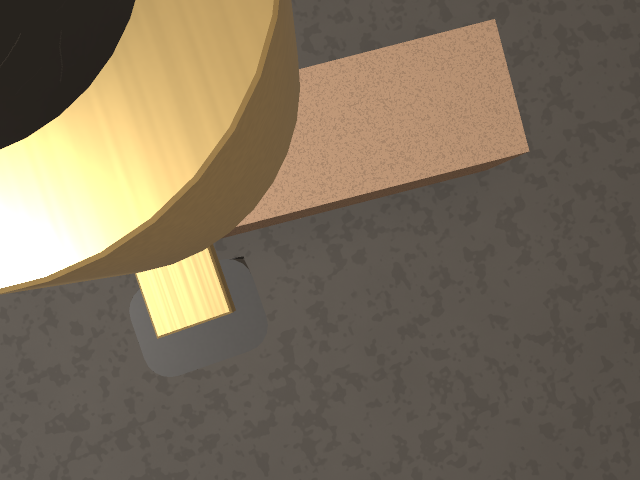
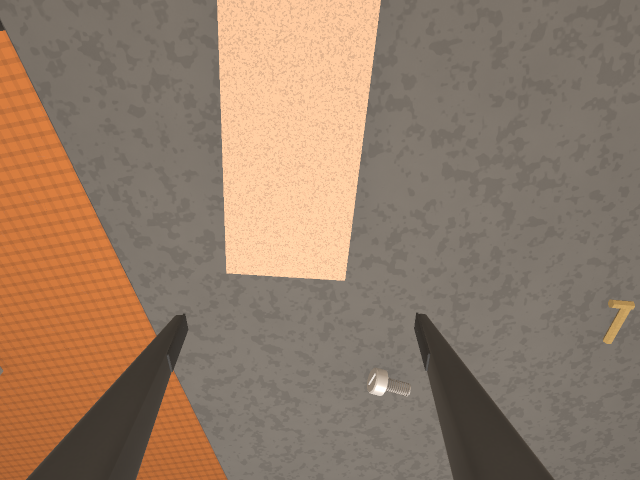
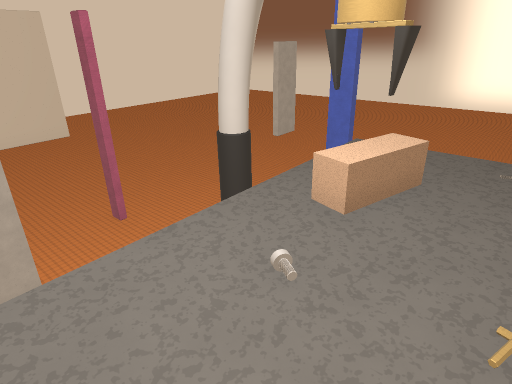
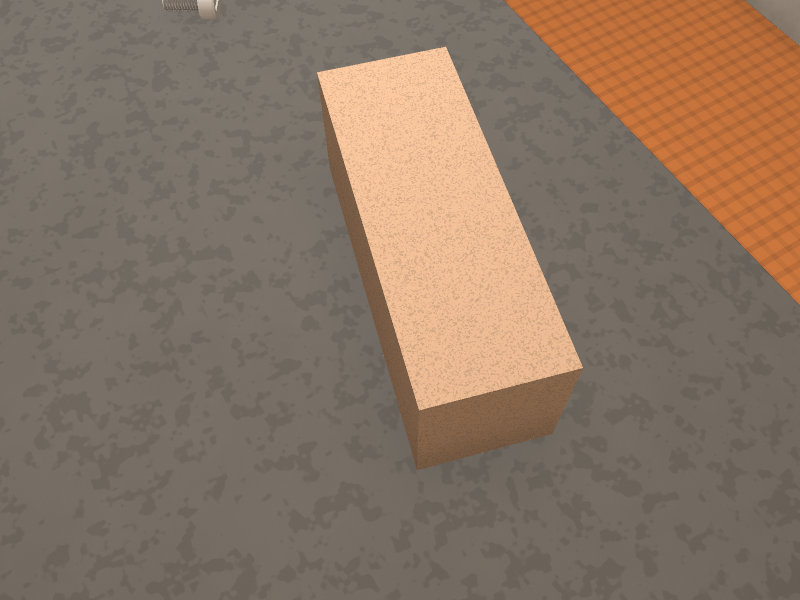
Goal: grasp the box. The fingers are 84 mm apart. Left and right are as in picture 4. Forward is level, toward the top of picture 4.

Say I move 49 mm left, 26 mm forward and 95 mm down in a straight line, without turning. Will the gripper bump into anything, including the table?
Yes.
